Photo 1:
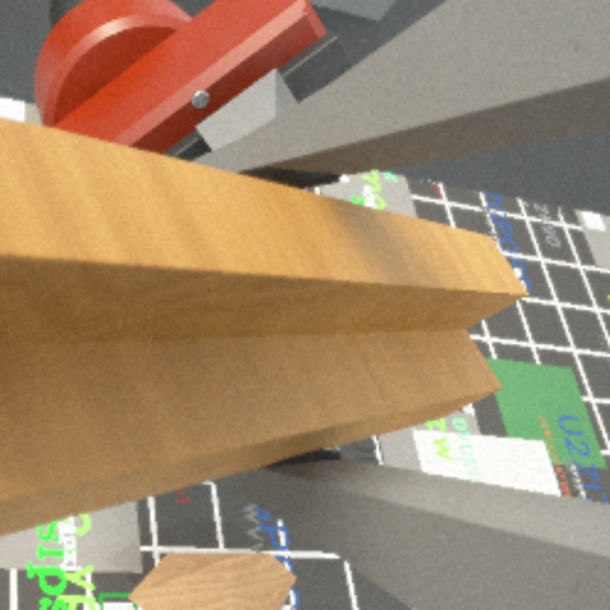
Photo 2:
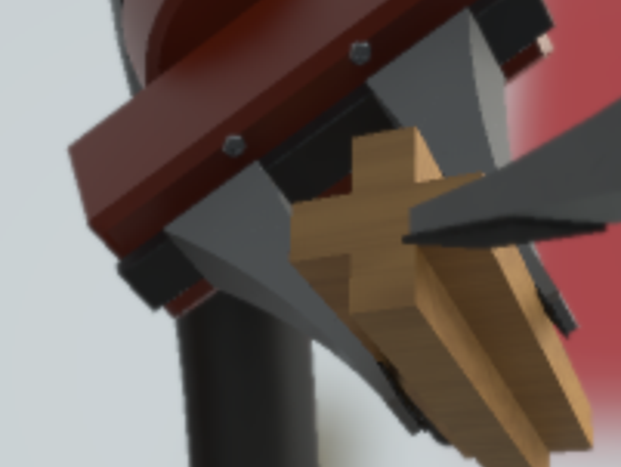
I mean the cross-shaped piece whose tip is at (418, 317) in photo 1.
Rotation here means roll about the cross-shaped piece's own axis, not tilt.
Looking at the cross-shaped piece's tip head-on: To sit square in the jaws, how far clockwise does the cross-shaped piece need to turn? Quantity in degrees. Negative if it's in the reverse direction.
-31
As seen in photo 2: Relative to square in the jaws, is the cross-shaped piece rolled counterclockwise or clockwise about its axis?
Clockwise
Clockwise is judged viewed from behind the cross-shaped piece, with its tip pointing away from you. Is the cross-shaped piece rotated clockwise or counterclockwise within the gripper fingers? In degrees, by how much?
Counterclockwise, 31 degrees
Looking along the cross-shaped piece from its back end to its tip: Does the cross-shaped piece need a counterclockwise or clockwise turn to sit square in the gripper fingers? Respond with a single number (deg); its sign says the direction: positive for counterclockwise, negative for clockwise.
-31
